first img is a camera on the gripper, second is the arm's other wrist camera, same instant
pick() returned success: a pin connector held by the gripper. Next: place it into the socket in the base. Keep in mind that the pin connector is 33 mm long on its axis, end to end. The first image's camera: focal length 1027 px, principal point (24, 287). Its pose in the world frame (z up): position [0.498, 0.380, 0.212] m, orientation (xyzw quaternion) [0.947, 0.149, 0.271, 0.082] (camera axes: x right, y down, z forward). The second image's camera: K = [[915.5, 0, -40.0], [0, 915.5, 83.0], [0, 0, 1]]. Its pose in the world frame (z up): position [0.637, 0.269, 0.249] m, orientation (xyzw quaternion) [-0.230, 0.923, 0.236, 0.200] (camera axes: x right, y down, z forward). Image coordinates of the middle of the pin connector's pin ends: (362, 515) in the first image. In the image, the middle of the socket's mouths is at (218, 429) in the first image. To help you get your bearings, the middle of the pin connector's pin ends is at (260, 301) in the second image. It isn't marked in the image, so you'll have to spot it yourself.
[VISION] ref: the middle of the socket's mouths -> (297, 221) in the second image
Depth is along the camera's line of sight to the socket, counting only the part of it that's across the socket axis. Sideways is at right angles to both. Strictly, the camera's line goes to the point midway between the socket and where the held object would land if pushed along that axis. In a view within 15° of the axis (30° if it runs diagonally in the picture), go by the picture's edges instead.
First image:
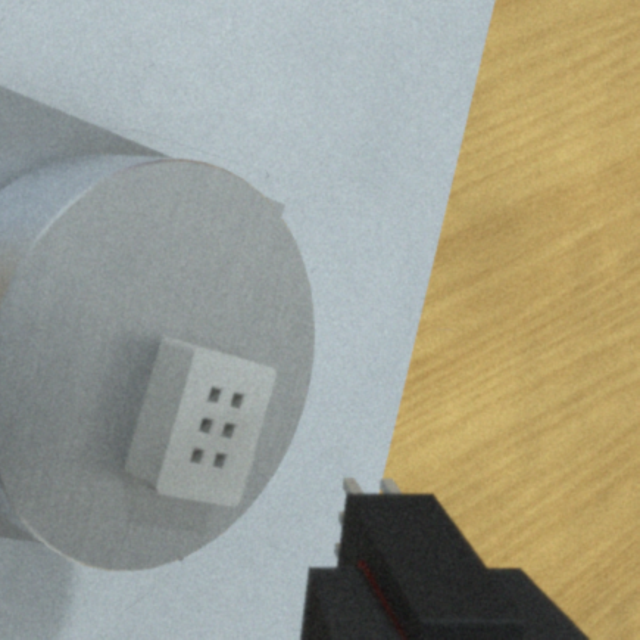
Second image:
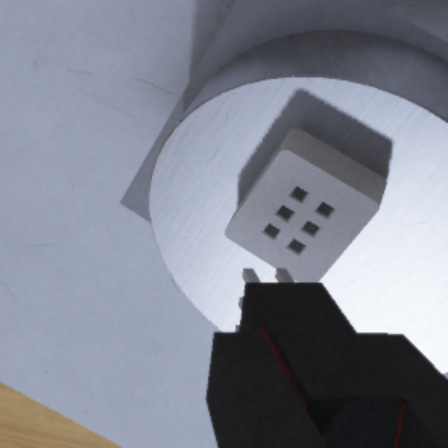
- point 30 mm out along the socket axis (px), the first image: (367, 487)
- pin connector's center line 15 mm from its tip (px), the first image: (401, 581)
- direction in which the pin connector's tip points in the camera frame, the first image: [-0.01, -0.33, 0.94]
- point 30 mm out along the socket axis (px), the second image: (254, 322)
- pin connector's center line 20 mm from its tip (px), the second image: (306, 384)
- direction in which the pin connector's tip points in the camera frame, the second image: [-0.01, -0.33, 0.94]
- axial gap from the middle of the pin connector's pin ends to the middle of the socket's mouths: 0.0297 m
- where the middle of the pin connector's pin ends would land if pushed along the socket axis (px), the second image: (302, 202)
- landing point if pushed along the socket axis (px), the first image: (216, 454)

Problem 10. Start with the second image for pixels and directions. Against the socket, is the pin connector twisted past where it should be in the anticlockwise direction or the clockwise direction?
anticlockwise

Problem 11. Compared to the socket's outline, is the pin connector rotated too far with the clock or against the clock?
against

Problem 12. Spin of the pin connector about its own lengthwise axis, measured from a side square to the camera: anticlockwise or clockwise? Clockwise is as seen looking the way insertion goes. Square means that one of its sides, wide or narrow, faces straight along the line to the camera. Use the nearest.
clockwise

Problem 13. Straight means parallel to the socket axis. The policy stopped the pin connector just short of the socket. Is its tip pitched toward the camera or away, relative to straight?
Its tip is pitched away from the camera.

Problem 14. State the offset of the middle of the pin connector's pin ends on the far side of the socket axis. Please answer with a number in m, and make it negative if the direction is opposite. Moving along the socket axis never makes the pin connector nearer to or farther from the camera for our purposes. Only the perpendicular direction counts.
-0.0042

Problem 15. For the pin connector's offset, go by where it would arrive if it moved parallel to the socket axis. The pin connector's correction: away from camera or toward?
Away from the camera.

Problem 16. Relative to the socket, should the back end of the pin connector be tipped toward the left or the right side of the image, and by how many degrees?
Toward the left side, 28 degrees

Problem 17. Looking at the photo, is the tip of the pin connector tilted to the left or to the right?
To the left.

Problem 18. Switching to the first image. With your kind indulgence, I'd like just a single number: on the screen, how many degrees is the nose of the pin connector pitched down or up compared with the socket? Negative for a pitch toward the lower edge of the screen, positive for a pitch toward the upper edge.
+22°

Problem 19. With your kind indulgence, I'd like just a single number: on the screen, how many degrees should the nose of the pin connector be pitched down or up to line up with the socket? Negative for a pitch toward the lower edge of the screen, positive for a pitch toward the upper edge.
-22°
